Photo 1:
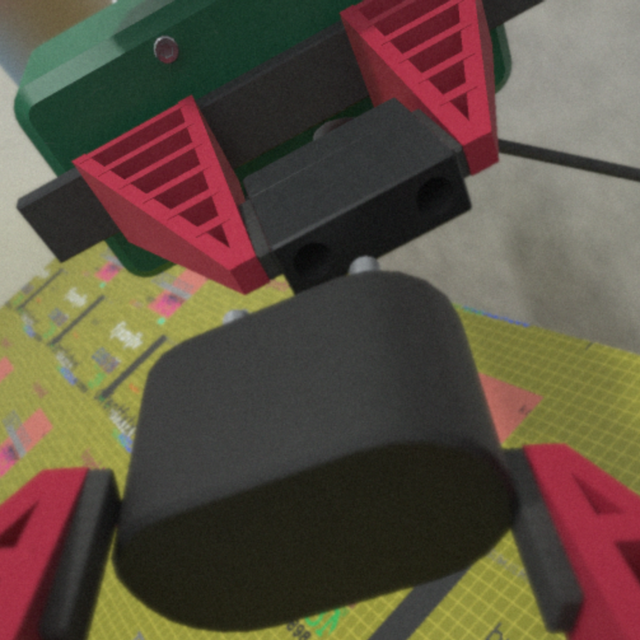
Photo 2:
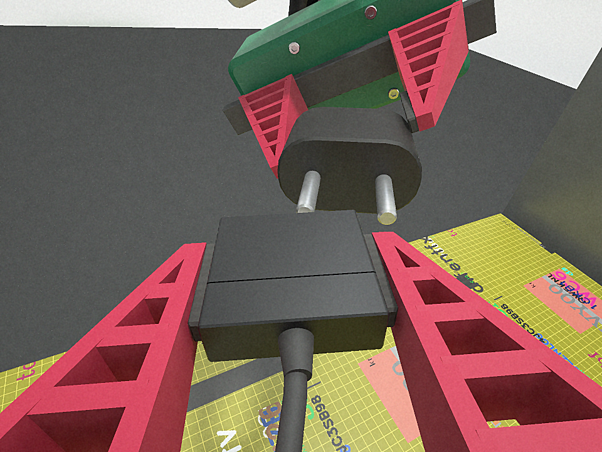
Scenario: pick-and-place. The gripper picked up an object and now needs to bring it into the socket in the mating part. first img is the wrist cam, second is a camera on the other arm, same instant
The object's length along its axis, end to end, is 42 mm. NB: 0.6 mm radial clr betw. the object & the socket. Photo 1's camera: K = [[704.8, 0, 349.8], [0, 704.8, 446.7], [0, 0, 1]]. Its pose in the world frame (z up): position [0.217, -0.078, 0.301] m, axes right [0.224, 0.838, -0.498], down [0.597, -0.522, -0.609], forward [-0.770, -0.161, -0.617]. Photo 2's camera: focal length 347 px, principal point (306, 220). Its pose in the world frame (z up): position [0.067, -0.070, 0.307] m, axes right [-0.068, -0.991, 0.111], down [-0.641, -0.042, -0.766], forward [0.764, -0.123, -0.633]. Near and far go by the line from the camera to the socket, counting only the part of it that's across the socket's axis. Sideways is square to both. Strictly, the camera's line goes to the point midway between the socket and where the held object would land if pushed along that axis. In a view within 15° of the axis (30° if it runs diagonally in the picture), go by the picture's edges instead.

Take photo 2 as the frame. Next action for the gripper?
Tilt the object's back end 11.2° left and 2.3° toward the camera, pivoting on its tip. Shift the object 12.9 mm left and 2.6 mm toward the camera. Then push it straight in.

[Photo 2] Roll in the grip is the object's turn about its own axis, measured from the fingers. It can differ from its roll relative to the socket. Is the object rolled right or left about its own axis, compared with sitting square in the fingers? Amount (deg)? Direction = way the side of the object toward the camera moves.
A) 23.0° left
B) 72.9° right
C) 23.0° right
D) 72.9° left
C
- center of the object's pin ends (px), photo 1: (300, 295)
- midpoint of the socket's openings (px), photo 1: (373, 229)
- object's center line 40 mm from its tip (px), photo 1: (311, 529)
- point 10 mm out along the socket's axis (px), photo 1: (395, 260)
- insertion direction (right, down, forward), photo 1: [-0.25, -0.63, 0.73]
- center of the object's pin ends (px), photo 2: (345, 215)
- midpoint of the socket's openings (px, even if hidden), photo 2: (289, 229)
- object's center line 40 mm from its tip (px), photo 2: (349, 144)
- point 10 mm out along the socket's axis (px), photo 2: (288, 204)
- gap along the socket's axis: 5.2 mm
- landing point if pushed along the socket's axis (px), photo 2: (349, 229)
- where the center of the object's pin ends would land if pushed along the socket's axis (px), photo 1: (293, 278)

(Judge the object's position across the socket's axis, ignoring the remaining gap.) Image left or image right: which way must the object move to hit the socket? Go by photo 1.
Image right
